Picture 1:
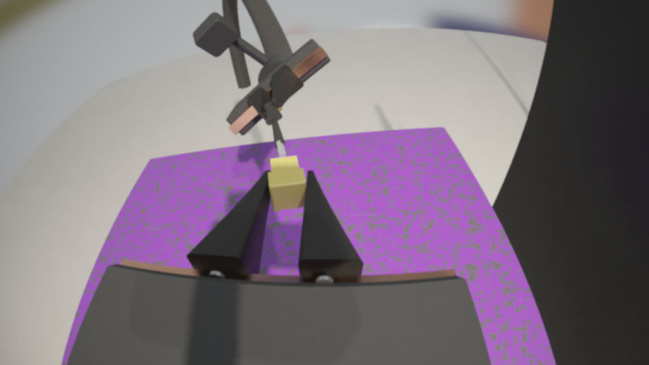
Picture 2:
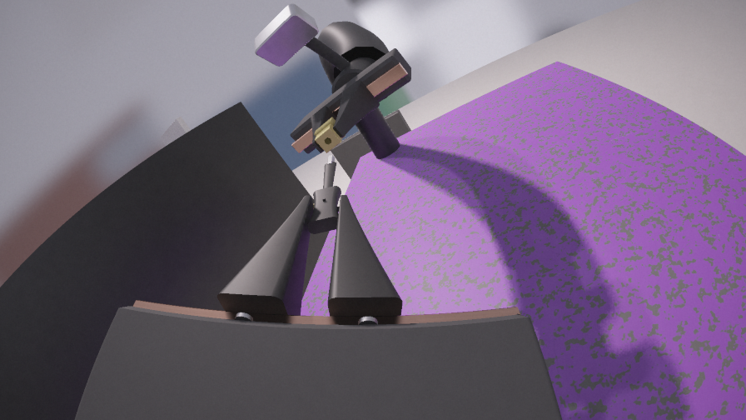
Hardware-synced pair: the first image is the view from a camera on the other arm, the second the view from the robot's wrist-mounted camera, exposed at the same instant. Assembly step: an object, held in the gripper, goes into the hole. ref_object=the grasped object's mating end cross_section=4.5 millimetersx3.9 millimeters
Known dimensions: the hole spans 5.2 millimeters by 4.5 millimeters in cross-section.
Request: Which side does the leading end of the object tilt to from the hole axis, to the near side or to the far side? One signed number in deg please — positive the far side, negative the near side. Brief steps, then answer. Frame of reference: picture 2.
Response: Leading end at [331, 157]
50 mm back along its center line: [327, 192]
If it were straight, that would be at [323, 195]
The difference has a component of 3.8 px to the near side
At about 1.85 px/mm, that's 3.8 / 1.85 = 2.1 mm
Its rear end leans asin(2.1 / 50) = 2° that way, so its leading end points to the far side
Answer: 2
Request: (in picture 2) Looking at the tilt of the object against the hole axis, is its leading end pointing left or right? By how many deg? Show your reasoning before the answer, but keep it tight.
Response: Leading end at [331, 157]
50 mm back along its center line: [327, 192]
If it were straight, that would be at [323, 195]
The difference has a component of 2.6 px right
At about 2.09 px/mm, that's 2.6 / 2.09 = 1.2 mm
Its rear end leans asin(1.2 / 50) = 1° that way, so its leading end points left
Answer: 1° left
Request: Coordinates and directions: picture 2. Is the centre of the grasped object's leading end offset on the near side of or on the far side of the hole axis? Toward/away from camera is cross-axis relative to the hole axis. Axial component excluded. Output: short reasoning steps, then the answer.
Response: Picture 2: leading end at [331, 157], hole at [328, 141]
Picture 1: leading end at [282, 155], hole at [284, 166]
Let g be the gap along the axis, d the offset away from picture 2's camera, and s the offset to the right in picture 2
s ≈ 4.6 mm
In picture 2 it looks 9.6 mm out along the axis: 0.32 g + 0.95 d - 0.03 s = 9.6
In picture 1 it looks 6.7 mm out along the axis: 0.58 g - 0.51 d - 0.64 s = 6.7
Solving: g = 19.8 mm, d = 3.6 mm
Answer: Far side
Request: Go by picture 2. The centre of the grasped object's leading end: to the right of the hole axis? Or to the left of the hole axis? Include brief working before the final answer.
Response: Leading end at [331, 157], hole at [328, 141]
Gap along the axis ≈ 19.9 mm
Pushed straight in, it lands at [333, 147]
Its miss has a component of 6.8 px right
Scale that way ≈ 1.48 px/mm
Offset = 6.8 / 1.48 = 4.6 mm
Answer: Right
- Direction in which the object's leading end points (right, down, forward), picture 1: [0.25, 0.61, -0.75]
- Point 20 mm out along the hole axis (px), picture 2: [325, 151]
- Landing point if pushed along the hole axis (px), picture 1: [285, 175]
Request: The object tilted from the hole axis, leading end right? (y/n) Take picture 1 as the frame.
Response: Yes
